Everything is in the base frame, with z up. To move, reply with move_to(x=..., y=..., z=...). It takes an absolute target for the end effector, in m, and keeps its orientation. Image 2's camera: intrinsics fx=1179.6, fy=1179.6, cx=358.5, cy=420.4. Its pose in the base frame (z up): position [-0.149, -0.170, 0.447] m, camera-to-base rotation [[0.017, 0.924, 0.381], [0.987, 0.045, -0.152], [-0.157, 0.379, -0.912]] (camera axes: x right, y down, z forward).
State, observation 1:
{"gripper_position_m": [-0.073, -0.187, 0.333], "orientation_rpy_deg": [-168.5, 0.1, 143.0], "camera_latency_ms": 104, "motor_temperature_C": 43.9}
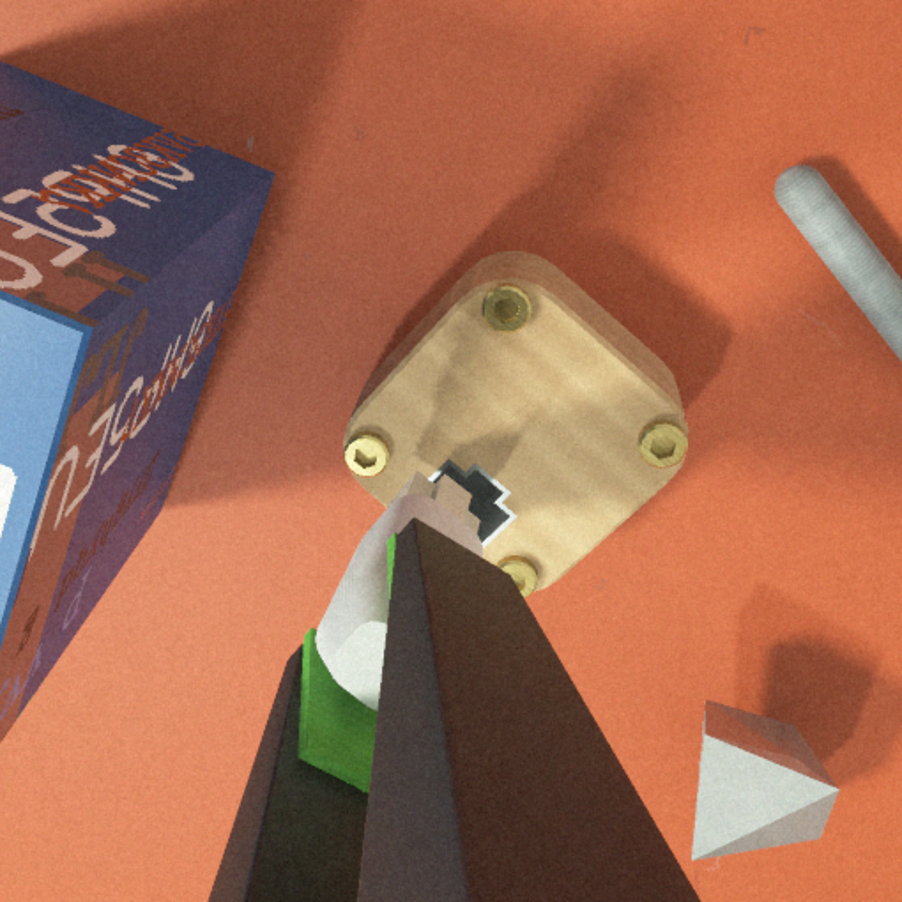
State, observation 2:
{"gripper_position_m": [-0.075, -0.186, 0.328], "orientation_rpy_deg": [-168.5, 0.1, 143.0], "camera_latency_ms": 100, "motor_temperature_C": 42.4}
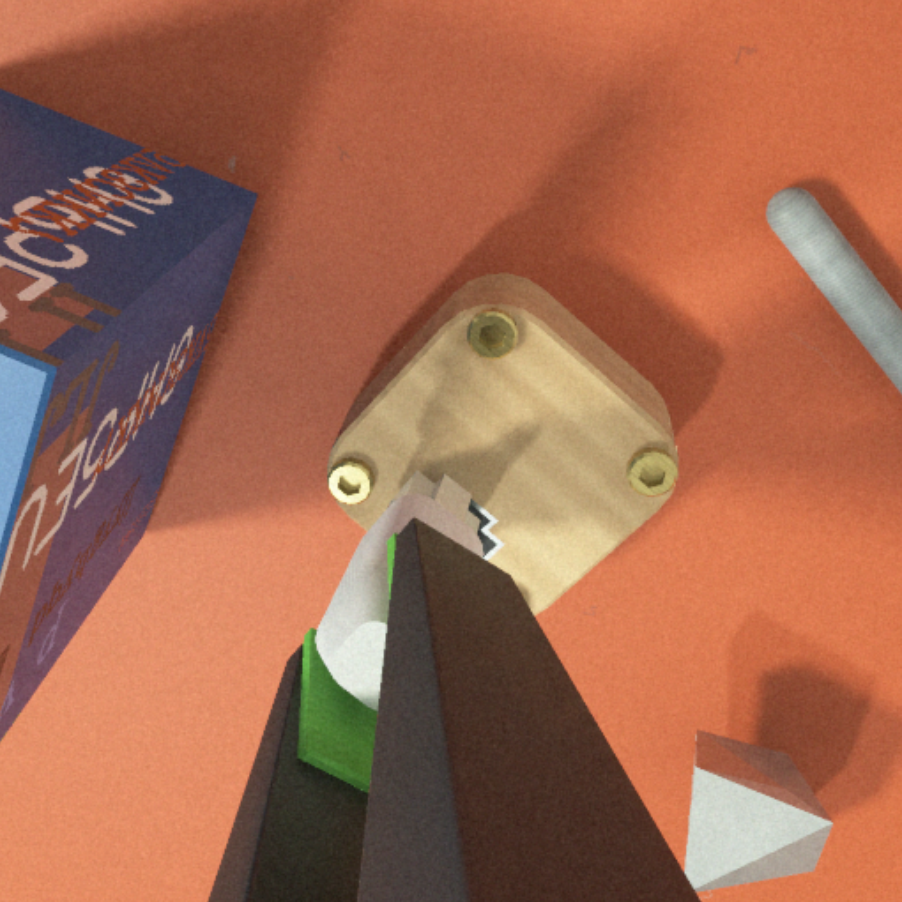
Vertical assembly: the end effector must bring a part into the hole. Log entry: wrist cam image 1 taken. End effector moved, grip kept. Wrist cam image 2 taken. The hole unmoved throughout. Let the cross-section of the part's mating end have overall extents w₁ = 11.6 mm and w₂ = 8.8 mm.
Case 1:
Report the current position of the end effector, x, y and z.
[-0.075, -0.186, 0.328]

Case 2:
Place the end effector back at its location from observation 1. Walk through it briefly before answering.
Now at [-0.075, -0.186, 0.328]
Move by [0.002, -0.001, 0.005]
x: -0.075 + 0.002 = -0.073
y: -0.186 - 0.001 = -0.187
z: 0.328 + 0.005 = 0.333
So: move_to(x=-0.073, y=-0.187, z=0.333)
